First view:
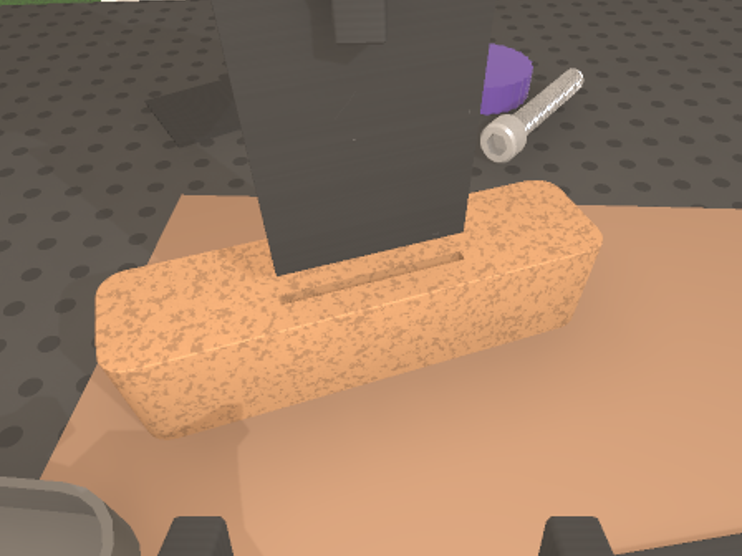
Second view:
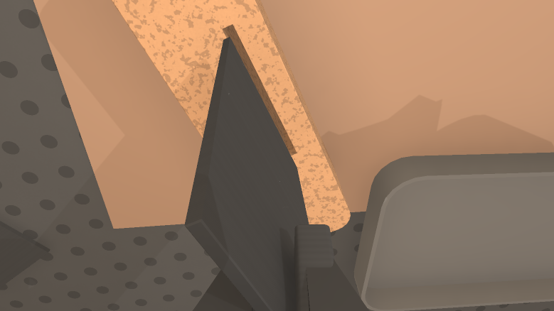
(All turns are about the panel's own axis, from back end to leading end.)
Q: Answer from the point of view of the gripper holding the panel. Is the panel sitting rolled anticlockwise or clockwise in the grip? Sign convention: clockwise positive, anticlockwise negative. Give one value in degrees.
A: -23

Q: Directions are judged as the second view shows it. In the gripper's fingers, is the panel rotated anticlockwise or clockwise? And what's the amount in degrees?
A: anticlockwise, 23°
